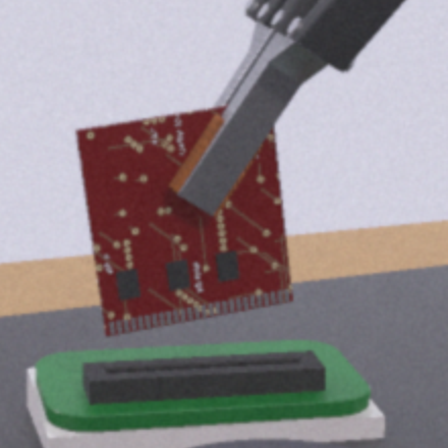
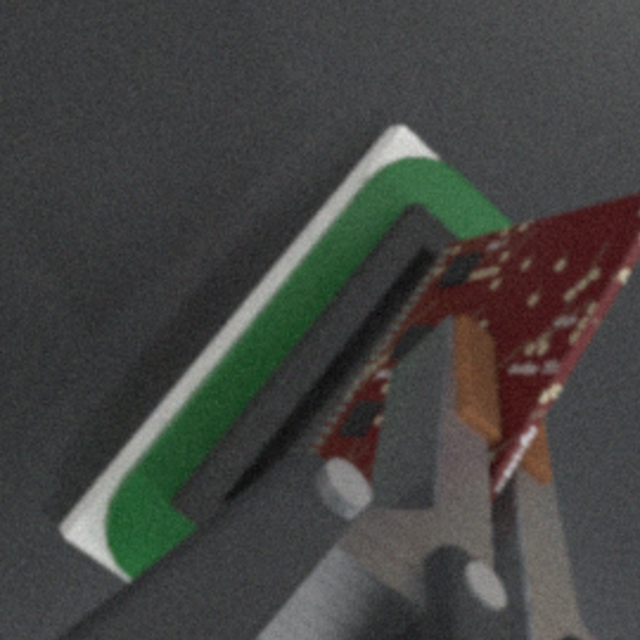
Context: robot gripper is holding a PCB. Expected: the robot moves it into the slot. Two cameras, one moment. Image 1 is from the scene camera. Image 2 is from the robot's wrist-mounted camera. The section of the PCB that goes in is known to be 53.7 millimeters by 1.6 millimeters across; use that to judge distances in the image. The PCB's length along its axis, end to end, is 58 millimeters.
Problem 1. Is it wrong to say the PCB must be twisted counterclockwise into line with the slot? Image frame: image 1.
Yes

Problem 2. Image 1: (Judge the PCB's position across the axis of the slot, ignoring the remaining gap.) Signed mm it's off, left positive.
1.4 mm

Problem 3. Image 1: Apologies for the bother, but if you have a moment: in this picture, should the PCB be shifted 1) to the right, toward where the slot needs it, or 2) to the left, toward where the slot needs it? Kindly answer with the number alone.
1

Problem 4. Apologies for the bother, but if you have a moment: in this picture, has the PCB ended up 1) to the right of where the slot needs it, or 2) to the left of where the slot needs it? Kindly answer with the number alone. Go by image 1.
2

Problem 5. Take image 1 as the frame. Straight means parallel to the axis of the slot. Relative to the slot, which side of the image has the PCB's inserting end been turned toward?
Right

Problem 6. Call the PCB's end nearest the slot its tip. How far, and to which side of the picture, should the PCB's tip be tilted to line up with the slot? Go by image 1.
8° to the left

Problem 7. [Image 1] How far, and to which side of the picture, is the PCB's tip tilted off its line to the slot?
8° to the right
